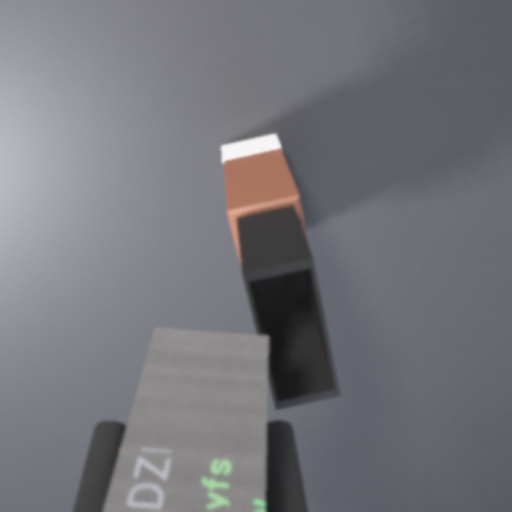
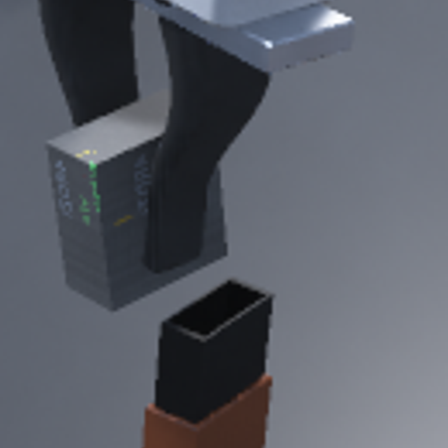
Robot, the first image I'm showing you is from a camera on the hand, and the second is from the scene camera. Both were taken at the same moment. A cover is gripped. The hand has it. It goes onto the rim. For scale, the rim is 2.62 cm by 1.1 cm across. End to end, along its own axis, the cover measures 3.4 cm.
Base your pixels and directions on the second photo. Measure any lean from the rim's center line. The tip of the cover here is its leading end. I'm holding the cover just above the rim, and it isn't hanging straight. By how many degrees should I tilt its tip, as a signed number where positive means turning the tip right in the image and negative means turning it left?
-9.5°
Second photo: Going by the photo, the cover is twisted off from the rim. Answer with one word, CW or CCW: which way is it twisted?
CW
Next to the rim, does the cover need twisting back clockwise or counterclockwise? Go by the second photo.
counterclockwise
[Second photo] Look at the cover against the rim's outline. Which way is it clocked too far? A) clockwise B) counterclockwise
A
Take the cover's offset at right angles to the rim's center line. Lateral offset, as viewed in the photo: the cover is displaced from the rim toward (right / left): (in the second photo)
Left
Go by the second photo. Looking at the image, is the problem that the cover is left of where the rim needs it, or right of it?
It's left of it.
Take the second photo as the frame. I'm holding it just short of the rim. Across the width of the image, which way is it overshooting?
To the left.
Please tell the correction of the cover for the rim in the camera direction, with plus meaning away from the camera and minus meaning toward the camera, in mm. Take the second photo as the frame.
-3.7 mm
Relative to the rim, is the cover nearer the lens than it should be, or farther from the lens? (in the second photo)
Farther
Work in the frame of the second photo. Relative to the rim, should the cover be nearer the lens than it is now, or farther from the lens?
Nearer
